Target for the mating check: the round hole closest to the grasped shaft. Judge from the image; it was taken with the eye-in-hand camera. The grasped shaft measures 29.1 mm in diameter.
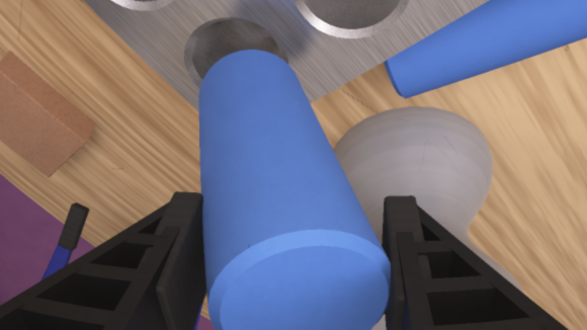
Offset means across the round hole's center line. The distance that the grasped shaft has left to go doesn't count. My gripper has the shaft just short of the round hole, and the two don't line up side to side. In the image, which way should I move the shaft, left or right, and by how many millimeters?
Left, 6.8 mm

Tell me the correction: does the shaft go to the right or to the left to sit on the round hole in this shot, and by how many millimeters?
To the left, 6.8 millimeters

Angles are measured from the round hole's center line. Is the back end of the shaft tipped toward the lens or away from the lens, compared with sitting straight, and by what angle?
Toward the lens, 19°

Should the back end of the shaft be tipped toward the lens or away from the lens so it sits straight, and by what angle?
Away from the lens, 19°

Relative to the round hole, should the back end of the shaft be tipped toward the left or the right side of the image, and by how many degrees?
Toward the left side, 10 degrees

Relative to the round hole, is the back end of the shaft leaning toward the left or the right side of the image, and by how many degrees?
Toward the right side, 10 degrees

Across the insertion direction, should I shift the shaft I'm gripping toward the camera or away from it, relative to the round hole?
I should shift it away from the camera.
